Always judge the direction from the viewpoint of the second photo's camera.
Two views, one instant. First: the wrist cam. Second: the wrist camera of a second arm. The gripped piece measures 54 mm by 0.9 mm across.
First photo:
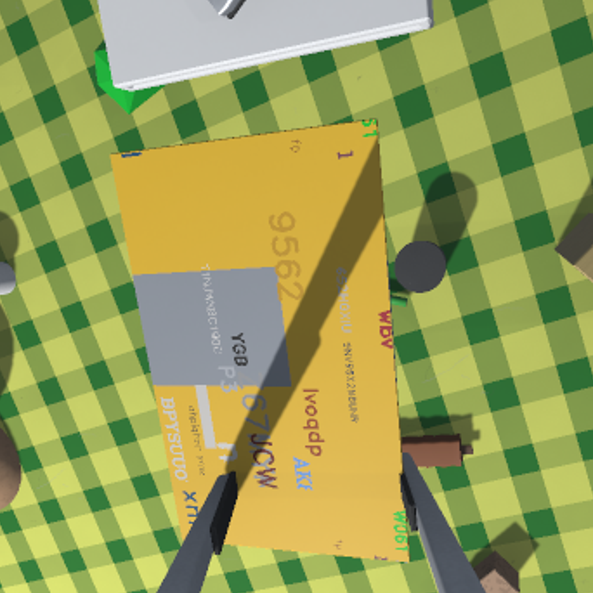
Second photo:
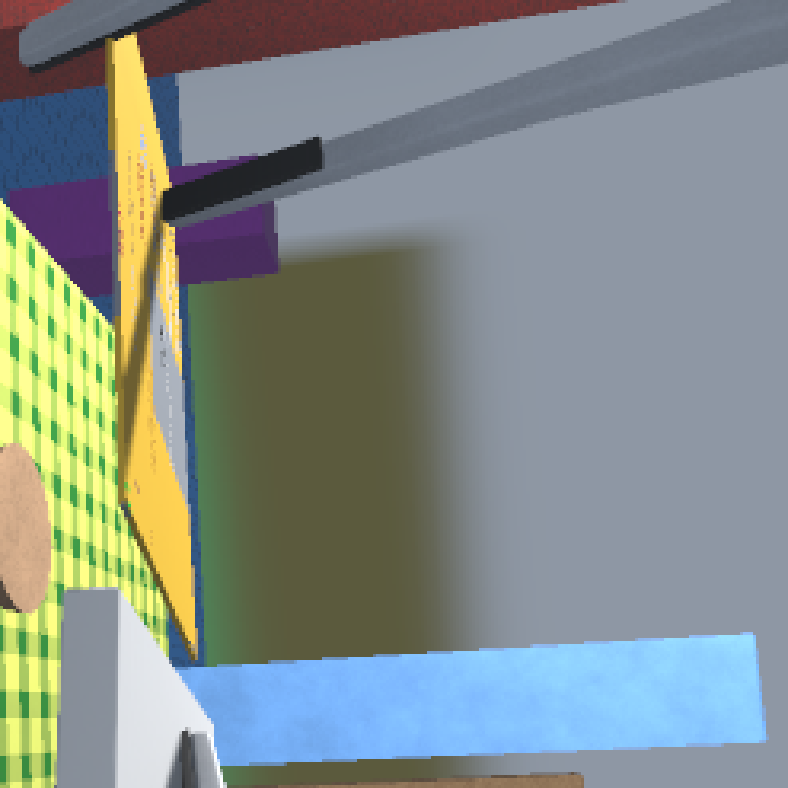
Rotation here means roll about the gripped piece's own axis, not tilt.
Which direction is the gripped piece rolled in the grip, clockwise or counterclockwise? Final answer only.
clockwise

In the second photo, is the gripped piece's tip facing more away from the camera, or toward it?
toward
